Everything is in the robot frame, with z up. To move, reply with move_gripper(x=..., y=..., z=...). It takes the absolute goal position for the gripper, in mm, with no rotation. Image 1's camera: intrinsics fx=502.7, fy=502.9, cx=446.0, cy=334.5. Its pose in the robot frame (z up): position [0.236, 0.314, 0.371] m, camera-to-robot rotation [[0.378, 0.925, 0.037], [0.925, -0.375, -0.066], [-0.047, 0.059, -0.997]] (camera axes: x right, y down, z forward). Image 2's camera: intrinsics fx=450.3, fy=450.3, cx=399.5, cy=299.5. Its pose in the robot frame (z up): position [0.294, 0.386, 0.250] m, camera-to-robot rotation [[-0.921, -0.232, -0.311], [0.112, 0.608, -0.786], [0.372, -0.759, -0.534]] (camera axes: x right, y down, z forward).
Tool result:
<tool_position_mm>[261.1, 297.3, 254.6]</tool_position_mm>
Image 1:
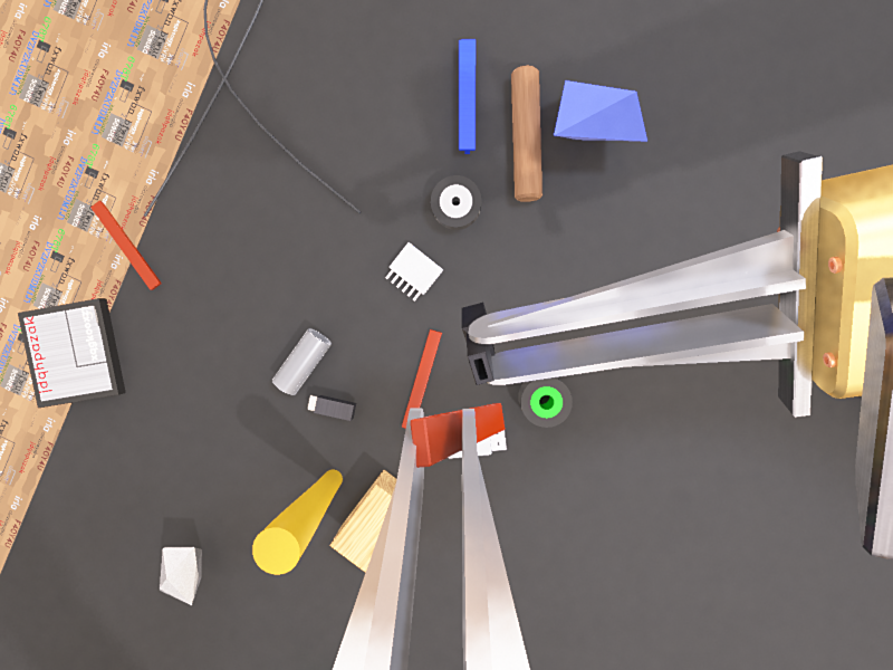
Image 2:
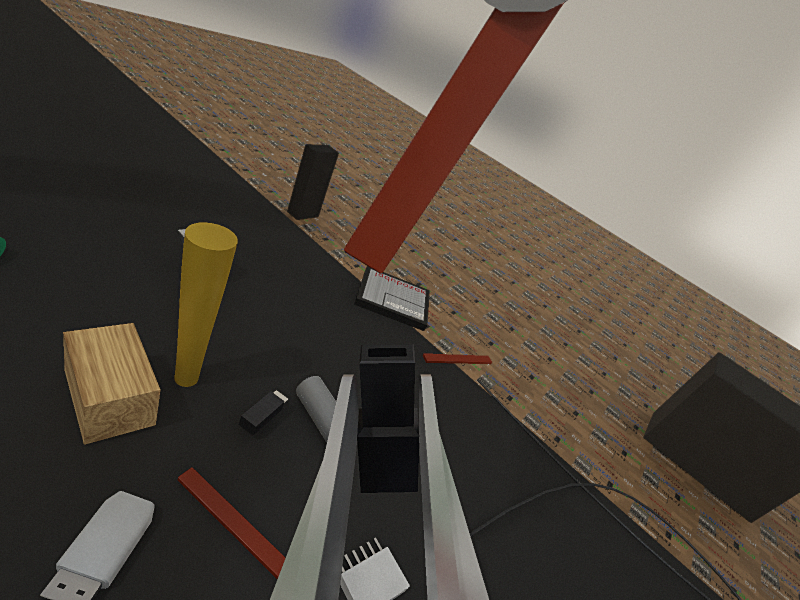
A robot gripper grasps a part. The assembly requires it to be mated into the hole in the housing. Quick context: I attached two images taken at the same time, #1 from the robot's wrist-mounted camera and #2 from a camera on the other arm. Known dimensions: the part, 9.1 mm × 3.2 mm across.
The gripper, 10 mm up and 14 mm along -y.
move_gripper(x=261.1, y=283.3, z=264.6)

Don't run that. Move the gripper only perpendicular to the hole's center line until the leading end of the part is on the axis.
move_gripper(x=256.3, y=294.0, z=256.0)
